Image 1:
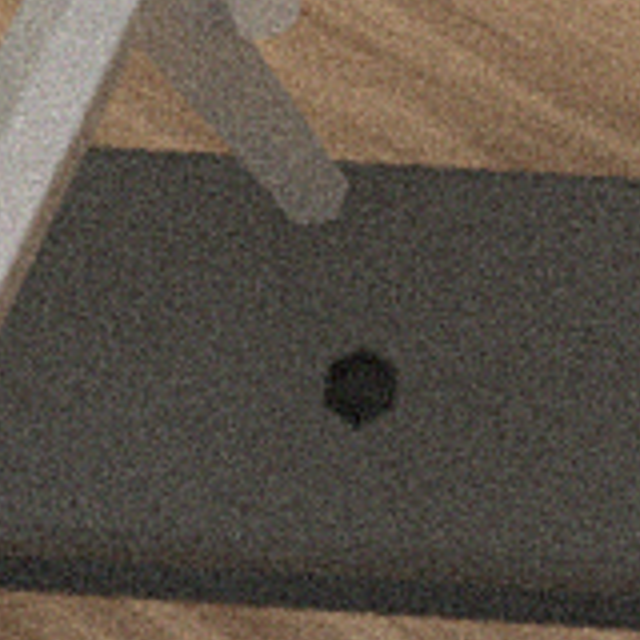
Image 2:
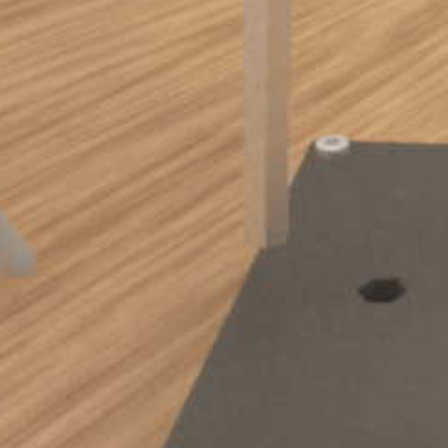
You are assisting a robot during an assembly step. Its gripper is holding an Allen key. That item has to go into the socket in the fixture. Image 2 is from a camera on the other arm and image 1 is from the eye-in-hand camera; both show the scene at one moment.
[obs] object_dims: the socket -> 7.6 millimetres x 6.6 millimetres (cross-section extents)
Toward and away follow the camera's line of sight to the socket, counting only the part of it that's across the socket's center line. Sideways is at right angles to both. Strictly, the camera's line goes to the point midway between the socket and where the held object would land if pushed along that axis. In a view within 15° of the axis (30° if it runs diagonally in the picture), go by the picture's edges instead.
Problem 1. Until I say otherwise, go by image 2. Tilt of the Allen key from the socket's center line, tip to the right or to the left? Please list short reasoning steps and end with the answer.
Tip at [266, 237]
30 mm back along its center line: [268, 43]
If it were straight, that would be at [239, 41]
The difference has a component of 28.1 px to the right
At about 7.84 px/mm, that's 28.1 / 7.84 = 3.6 mm
Its top leans asin(3.6 / 30) = 7° that way, so its tip points to the left
So: left

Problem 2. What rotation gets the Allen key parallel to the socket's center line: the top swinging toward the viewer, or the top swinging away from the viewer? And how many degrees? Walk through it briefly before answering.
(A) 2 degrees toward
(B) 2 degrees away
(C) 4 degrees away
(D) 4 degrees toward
Tip at [266, 237]
30 mm back along its center line: [268, 43]
If it were straight, that would be at [239, 41]
The difference has a component of 2.6 px toward the viewer
At about 2.86 px/mm, that's 2.6 / 2.86 = 0.9 mm
Its top leans asin(0.9 / 30) = 2° that way, so its tip points away from the viewer
So: B

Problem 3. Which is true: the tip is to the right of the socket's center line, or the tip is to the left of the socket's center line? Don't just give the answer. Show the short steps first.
Tip at [266, 237], socket at [382, 289]
Gap along the axis ≈ 11.4 mm
Pushed straight in, it lands at [275, 303]
Its miss has a component of 107.7 px to the left
Scale that way ≈ 6.76 px/mm
Offset = 107.7 / 6.76 = 15.9 mm
So: left

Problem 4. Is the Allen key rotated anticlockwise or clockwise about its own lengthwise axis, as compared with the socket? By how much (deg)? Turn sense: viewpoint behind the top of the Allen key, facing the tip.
19 degrees clockwise

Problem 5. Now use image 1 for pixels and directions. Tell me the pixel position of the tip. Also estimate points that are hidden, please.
[313, 191]

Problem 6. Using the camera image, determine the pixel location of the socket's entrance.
[360, 386]

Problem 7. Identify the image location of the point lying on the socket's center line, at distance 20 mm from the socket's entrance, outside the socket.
[336, 336]

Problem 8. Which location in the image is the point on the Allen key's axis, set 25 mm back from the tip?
[272, 138]

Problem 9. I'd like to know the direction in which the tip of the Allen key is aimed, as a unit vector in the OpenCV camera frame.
[0.01, 0.27, 0.96]

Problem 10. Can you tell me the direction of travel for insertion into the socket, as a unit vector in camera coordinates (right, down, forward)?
[0.00, 0.38, 0.92]

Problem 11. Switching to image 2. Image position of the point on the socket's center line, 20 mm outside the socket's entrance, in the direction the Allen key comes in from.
[373, 172]

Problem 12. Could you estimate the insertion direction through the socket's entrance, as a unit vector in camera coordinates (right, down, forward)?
[0.00, 0.85, 0.52]

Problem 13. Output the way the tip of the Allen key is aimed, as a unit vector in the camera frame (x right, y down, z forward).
[-0.13, 0.84, 0.52]

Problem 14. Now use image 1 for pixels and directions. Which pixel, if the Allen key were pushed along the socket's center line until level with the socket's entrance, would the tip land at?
[328, 225]

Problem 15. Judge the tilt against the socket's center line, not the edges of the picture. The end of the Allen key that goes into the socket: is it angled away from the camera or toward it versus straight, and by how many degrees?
Away from the camera, 6°

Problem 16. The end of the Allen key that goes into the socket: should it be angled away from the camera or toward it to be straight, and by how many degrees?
Toward the camera, 6°
